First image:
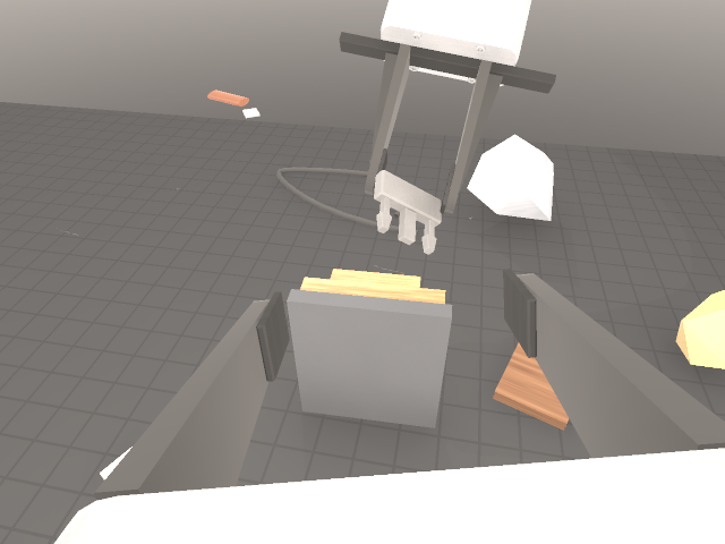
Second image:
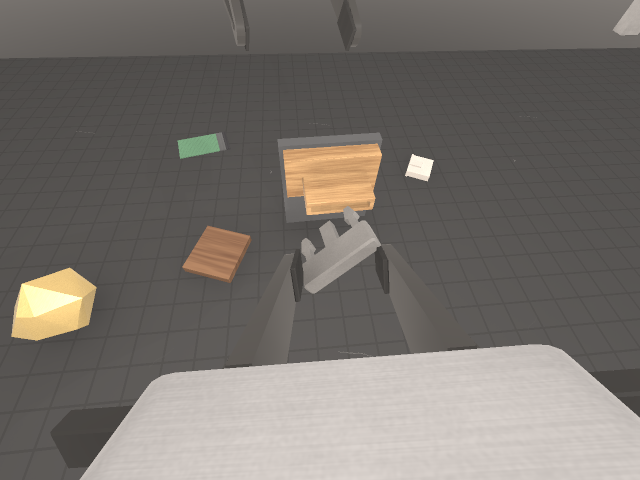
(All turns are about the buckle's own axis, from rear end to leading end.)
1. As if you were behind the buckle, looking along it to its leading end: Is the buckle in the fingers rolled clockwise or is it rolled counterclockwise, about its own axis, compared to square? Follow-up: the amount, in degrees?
Counterclockwise, 31°
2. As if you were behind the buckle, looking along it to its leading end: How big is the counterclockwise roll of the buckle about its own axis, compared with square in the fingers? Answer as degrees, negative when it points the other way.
31
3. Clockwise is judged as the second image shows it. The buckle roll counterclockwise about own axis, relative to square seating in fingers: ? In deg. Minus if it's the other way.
31
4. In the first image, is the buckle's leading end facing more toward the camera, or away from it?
Toward
